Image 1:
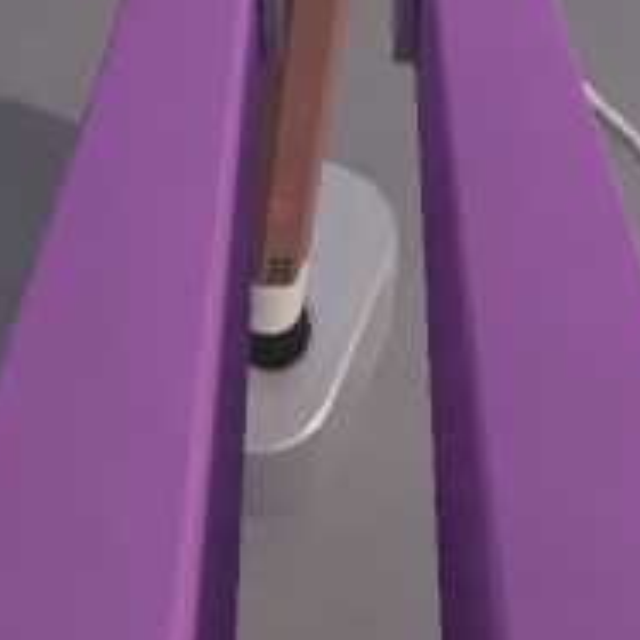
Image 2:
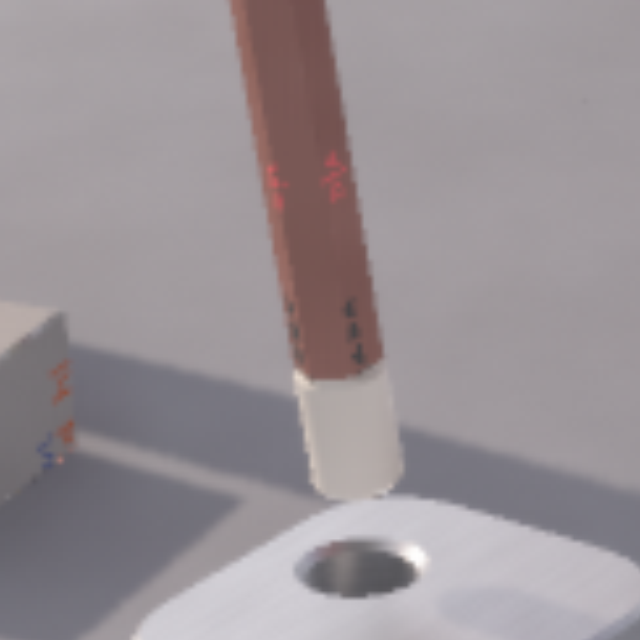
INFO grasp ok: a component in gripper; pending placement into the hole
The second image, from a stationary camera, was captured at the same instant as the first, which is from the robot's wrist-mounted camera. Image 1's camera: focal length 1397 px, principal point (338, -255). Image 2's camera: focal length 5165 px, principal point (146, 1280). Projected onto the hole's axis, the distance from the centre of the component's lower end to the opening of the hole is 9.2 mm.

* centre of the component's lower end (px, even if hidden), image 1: (268, 305)
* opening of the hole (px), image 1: (272, 327)
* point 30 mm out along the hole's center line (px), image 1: (264, 239)
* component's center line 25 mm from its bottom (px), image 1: (279, 220)
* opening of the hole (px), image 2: (361, 567)
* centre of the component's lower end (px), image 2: (360, 484)
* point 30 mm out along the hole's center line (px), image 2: (347, 299)
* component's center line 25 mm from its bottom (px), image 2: (322, 263)
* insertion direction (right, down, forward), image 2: [0.07, 0.83, 0.56]
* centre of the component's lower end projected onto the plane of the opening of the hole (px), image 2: (364, 565)
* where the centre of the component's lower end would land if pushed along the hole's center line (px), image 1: (270, 330)

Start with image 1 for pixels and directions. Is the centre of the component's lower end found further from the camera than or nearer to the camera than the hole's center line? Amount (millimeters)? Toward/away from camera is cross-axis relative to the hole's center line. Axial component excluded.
0.5 mm nearer

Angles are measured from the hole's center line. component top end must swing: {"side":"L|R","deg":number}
{"side":"L","deg":6}

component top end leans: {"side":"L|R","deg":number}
{"side":"R","deg":6}

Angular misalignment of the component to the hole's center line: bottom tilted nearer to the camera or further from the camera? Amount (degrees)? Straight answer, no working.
2 deg nearer
